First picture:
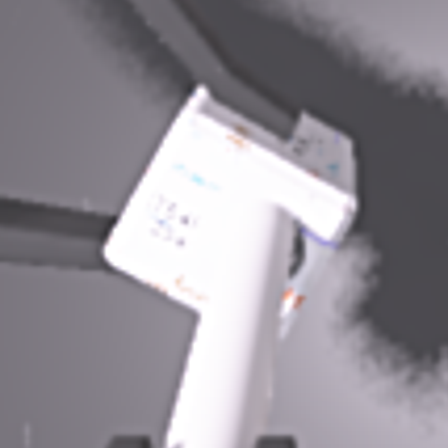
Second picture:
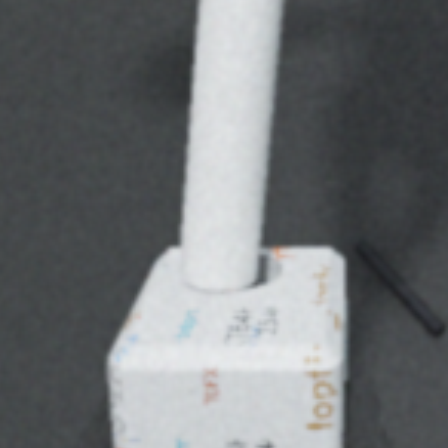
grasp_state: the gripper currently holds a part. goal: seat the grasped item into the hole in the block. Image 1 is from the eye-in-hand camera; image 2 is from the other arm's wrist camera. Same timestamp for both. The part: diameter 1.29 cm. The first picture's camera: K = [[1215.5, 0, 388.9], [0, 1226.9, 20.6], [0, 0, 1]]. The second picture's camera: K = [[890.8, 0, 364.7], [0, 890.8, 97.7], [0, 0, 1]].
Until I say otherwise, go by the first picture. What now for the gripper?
Swing the part's tail end 7 degrees nearer to the camera, pivoting on its tip. Move the part 2 mm to the right and 4 mm further from the camera. Then push it straight in.
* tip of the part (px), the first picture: (261, 229)
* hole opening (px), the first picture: (267, 249)
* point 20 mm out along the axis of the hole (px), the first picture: (261, 284)
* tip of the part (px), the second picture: (218, 273)
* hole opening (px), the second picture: (239, 270)
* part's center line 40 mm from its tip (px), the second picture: (238, 42)
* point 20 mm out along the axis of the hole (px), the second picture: (235, 161)
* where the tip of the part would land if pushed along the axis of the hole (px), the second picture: (218, 278)
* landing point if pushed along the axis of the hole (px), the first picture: (261, 228)
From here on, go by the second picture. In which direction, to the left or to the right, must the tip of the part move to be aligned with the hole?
right
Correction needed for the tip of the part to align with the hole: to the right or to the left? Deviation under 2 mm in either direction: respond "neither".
right
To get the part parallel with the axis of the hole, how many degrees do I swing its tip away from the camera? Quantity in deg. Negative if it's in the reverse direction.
1
